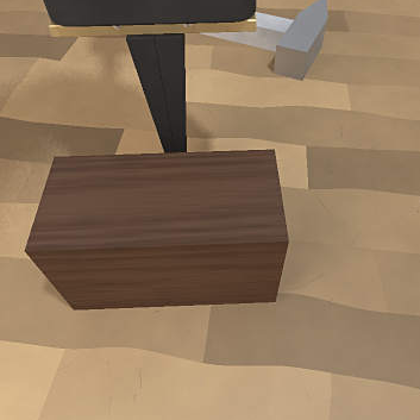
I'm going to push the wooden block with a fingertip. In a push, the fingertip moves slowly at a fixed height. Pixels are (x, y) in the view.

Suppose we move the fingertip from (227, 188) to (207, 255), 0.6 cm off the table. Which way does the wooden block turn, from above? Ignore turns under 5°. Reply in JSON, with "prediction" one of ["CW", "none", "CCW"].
{"prediction": "CW"}

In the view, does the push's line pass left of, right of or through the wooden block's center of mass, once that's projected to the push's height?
Right of it

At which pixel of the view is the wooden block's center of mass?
(170, 233)

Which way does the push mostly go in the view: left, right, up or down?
down
